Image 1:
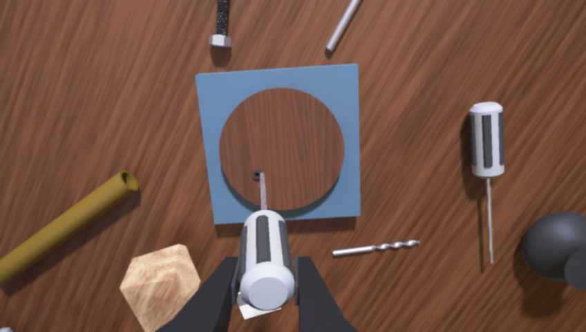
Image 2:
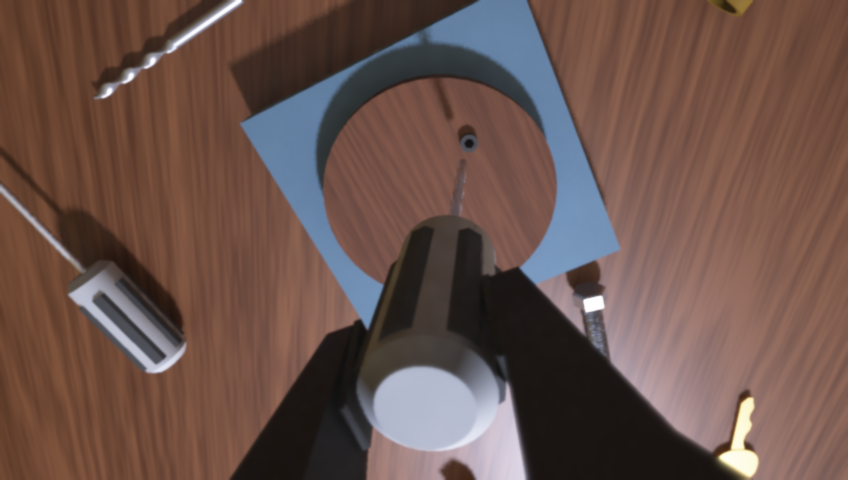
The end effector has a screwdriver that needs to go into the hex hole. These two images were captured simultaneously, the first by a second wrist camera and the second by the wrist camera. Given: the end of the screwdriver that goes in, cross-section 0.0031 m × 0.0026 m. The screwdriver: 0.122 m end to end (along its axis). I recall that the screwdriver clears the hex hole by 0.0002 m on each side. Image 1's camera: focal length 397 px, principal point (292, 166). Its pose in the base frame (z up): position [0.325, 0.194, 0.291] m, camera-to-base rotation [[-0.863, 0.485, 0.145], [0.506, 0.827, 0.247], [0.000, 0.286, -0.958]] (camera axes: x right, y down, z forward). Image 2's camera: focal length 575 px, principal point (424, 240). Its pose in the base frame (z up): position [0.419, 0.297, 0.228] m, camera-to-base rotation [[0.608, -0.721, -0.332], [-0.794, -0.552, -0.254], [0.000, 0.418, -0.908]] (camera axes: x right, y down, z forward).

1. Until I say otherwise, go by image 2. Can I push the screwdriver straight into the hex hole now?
No. Swing the screwdriver's back end 6 degrees to the right and 2 degrees away from the viewer, pivoting on its tip. Turn it 4 degrees anticlockwise, as seen from its back end. Shift the screwdriver 4 mm to the right and 4 mm toward the viewer. Then push it straight in.

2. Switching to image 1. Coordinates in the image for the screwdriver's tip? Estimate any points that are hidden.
(262, 174)

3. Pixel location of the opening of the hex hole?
(257, 174)

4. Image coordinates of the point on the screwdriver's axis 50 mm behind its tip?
(263, 207)

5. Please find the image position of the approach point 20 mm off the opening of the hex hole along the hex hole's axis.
(254, 184)

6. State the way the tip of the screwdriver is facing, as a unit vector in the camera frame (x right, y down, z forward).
[-0.09, -0.34, 0.94]

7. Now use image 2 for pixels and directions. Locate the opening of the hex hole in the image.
(469, 143)

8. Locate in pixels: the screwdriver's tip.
(462, 162)

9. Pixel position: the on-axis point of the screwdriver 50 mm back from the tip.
(454, 218)

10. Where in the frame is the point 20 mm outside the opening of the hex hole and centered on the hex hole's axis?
(473, 160)

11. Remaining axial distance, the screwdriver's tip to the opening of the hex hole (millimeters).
8 mm

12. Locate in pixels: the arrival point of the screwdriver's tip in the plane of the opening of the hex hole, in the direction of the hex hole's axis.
(461, 155)

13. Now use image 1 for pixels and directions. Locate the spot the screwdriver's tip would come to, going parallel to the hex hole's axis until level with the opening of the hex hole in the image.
(263, 170)
